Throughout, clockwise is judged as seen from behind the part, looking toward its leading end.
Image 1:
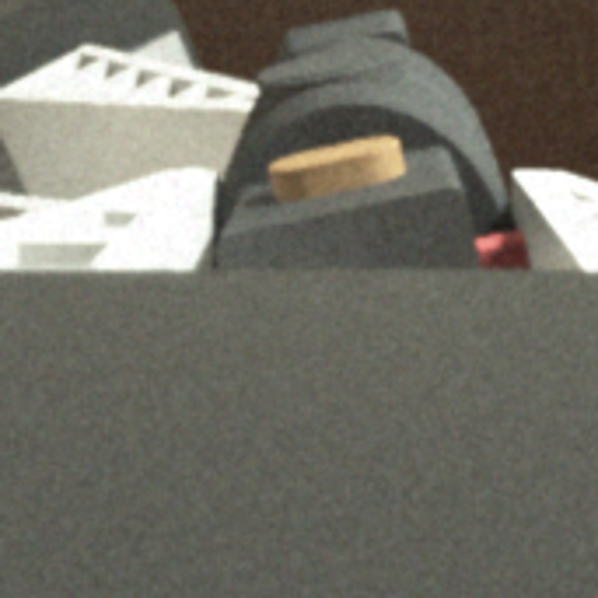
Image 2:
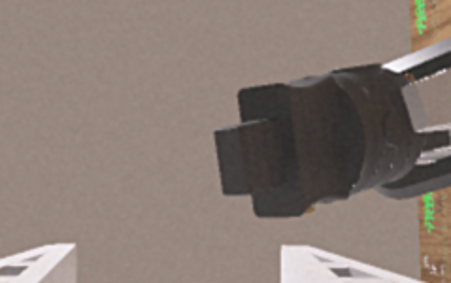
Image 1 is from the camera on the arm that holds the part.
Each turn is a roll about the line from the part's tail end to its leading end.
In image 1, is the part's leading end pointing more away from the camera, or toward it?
Away

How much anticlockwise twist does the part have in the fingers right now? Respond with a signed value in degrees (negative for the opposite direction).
13
